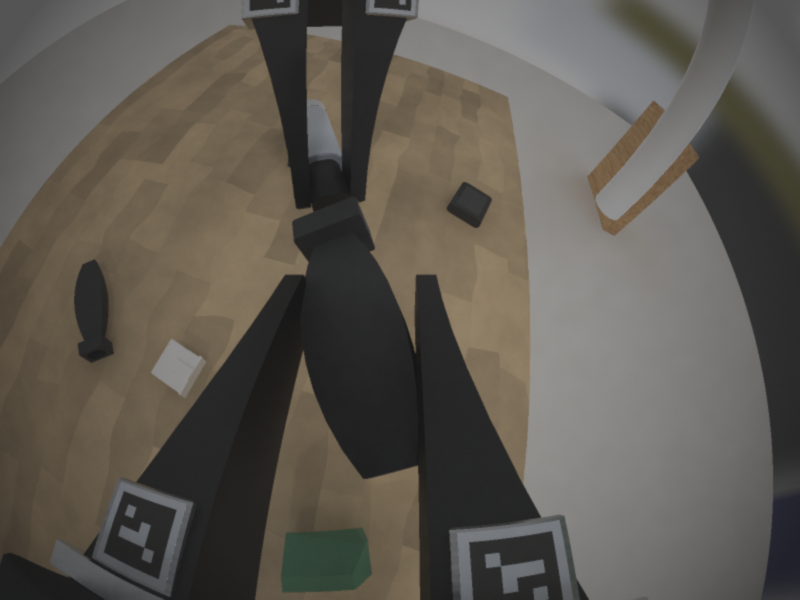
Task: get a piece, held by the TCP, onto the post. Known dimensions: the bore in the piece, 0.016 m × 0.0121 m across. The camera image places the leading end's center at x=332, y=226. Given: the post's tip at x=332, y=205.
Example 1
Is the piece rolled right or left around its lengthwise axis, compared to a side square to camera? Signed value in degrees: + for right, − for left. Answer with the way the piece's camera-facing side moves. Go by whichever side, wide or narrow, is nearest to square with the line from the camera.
-12
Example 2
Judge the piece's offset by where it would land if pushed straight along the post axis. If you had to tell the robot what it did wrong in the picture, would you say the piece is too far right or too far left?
I'd say it's too far left.
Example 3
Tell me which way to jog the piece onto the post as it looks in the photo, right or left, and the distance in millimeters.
Right, 2.1 millimeters
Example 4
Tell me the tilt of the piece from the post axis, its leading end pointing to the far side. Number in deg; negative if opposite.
1
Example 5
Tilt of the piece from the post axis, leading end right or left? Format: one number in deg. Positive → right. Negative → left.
3
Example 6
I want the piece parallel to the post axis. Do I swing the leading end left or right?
Left
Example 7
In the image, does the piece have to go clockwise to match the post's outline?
Yes.
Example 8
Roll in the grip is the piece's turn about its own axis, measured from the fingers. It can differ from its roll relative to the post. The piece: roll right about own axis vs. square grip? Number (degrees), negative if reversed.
-12
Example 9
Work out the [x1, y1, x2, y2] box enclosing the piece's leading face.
[290, 195, 370, 253]
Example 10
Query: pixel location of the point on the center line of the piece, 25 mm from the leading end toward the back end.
x=344, y=283
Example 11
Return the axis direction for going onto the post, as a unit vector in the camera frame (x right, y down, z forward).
[-0.32, -0.82, 0.48]
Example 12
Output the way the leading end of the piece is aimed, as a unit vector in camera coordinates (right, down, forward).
[-0.27, -0.82, 0.50]
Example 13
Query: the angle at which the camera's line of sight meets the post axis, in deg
42
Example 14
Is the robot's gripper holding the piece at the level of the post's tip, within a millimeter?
No
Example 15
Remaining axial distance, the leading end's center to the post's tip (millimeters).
10.1 mm
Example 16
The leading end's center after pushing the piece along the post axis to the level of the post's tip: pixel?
x=327, y=207
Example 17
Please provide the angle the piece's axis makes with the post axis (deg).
3
